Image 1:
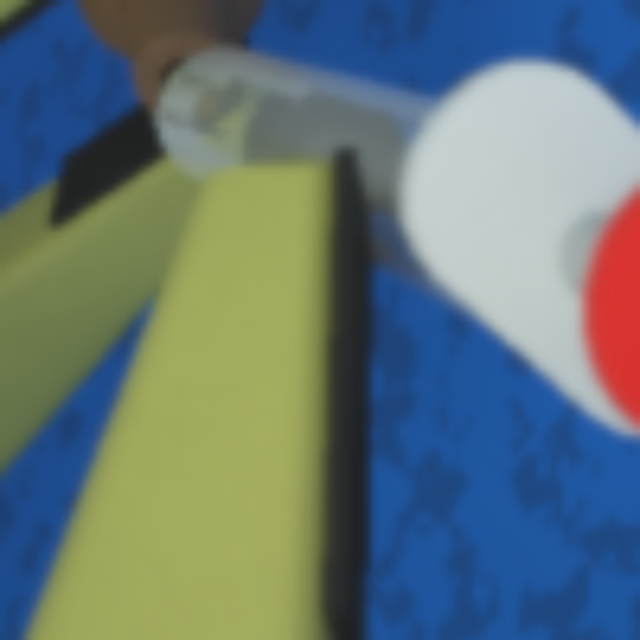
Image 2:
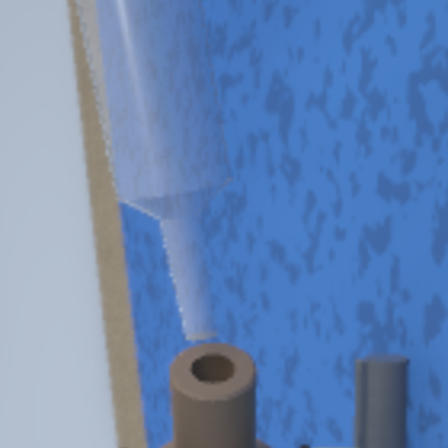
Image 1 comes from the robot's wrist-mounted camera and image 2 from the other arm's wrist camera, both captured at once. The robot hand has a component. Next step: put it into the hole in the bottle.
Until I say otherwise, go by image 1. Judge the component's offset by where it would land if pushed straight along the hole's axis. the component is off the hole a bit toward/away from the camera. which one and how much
toward, 0.9 mm

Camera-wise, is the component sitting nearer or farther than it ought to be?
nearer

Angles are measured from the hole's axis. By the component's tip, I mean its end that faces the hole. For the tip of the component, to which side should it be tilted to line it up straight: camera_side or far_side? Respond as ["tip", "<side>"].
["tip", "camera_side"]

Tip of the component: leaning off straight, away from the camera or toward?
Away

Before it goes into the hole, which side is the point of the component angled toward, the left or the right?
It's angled toward the left.

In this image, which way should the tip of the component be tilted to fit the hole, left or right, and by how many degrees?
Right, 13.7 degrees

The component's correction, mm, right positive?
0.8 mm

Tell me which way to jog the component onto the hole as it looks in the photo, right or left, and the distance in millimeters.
Right, 0.8 millimeters
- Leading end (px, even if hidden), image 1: (179, 98)
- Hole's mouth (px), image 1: (185, 79)
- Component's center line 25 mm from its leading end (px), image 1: (250, 124)
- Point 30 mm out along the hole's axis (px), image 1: (205, 242)
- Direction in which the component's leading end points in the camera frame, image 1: [-0.47, -0.08, 0.88]
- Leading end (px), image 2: (202, 336)
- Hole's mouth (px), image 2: (213, 368)
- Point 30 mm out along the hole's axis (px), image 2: (208, 142)
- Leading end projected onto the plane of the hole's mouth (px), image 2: (203, 369)
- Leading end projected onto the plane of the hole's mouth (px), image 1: (176, 73)
